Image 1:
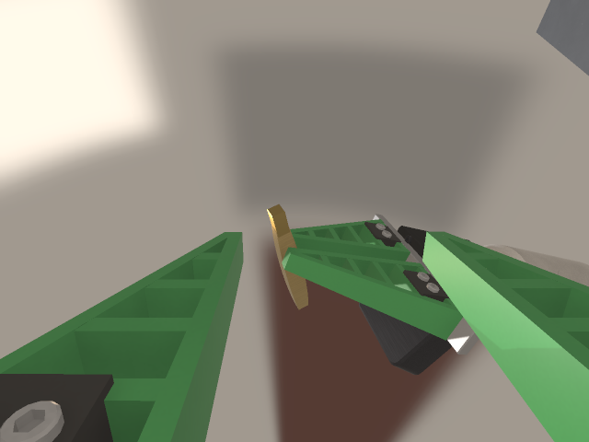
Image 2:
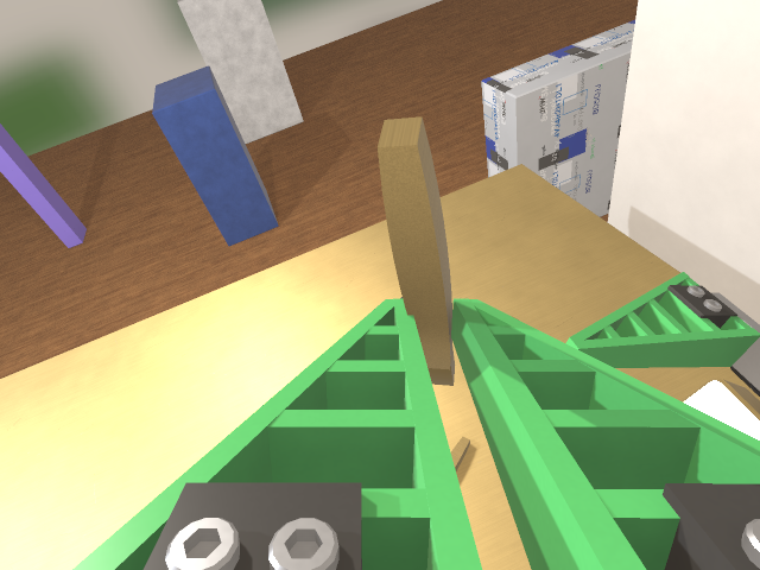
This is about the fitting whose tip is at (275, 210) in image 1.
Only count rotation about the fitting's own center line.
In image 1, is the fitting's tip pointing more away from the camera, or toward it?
toward

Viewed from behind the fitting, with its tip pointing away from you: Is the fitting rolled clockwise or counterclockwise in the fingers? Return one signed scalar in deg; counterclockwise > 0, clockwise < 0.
-10.4
